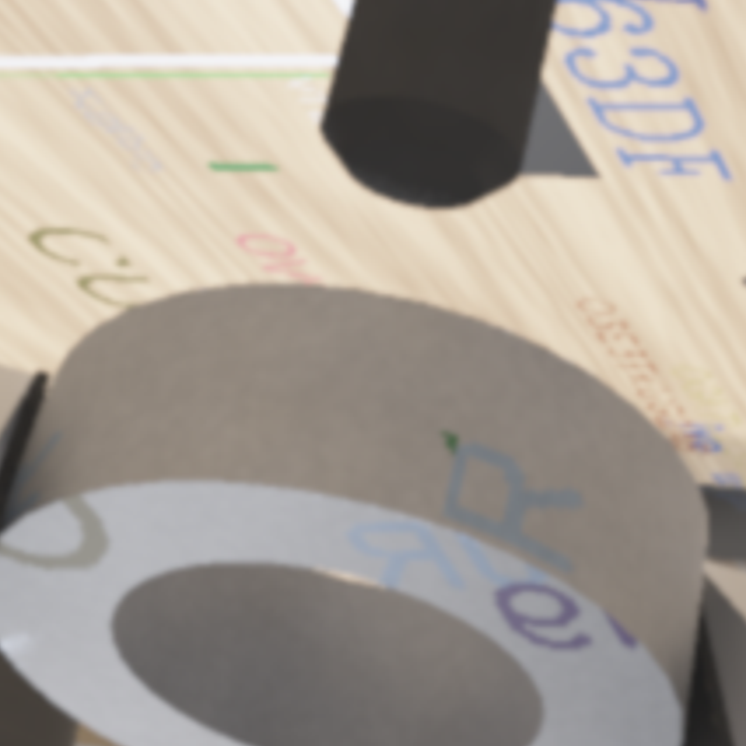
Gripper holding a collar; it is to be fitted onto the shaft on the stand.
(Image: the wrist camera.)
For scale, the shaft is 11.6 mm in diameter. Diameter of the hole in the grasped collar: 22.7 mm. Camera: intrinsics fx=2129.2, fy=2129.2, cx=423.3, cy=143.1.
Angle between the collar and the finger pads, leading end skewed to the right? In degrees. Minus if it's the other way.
+2
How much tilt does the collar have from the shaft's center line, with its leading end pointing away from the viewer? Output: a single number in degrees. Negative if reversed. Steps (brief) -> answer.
If it were straight, the collar would be seen about 73° from end-on
It's seen about 60° from end-on
Its back end leans 73 - 60 = 13° toward the viewer, so its leading end points away from the viewer
Final answer: +13
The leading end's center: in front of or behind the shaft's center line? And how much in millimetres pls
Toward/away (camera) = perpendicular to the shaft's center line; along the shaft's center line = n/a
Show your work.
Leading end at [372, 484], shaft at [413, 177]
Gap along the axis ≈ 15.8 mm
Pushed straight on, it lands at [433, 226]
Its miss has a component of 43.6 px away from the viewer
Scale that way ≈ 7.41 px/mm
Offset = 43.6 / 7.41 = 5.9 mm
Final answer: 5.9 mm behind
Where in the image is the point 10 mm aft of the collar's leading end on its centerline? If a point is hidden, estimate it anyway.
[332, 649]
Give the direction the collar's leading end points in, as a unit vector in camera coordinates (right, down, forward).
[0.19, -0.75, 0.63]
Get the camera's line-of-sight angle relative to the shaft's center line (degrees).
65
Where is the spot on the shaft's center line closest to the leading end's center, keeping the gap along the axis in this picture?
[348, 443]
